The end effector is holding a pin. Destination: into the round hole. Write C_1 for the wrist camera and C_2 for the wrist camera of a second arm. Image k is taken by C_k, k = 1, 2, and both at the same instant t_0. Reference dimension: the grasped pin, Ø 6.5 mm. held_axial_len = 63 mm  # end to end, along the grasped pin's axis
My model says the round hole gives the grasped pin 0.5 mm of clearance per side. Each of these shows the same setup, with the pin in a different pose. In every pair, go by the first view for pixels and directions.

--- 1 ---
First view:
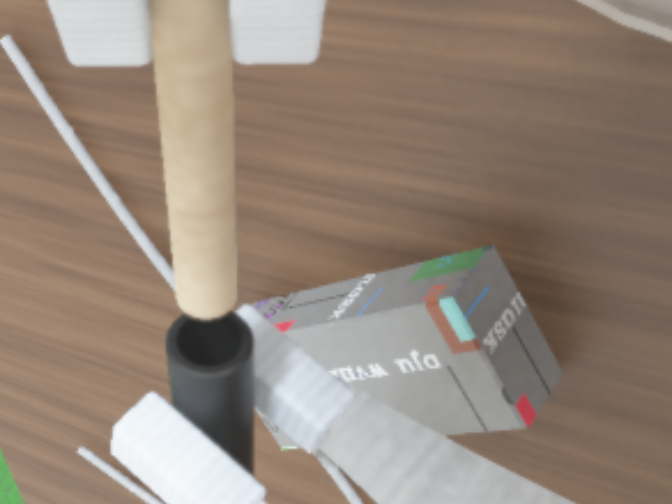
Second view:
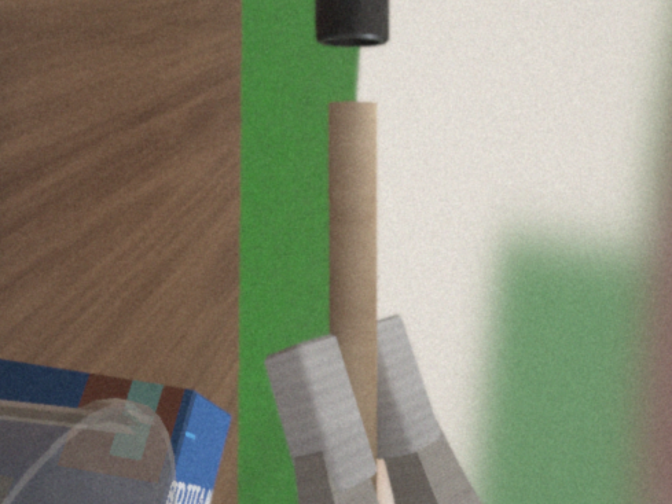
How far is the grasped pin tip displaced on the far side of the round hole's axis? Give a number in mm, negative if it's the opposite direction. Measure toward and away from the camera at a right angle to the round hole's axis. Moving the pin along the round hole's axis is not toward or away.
0.0
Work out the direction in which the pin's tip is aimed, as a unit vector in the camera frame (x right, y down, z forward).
[0.01, 0.56, 0.83]

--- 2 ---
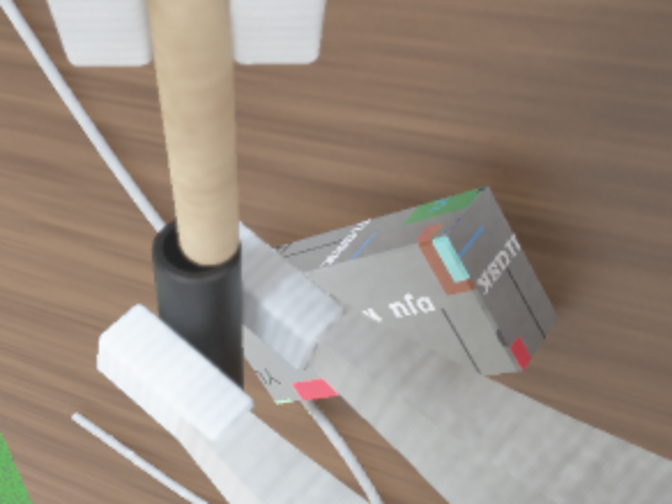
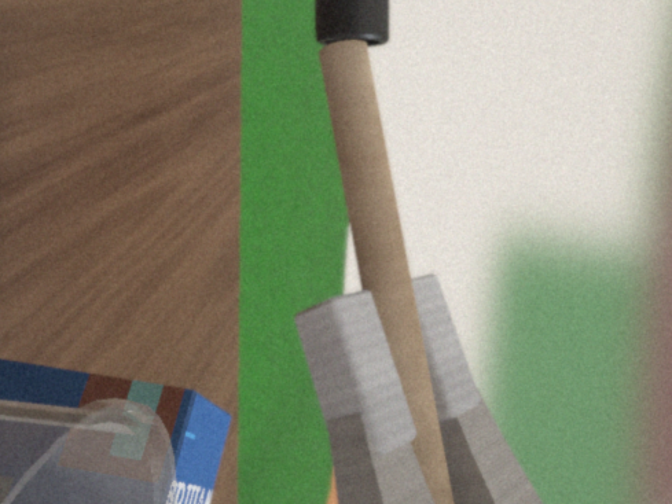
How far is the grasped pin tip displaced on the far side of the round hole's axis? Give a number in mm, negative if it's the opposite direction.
0.2
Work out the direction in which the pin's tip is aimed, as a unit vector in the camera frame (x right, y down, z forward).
[0.01, 0.34, 0.94]
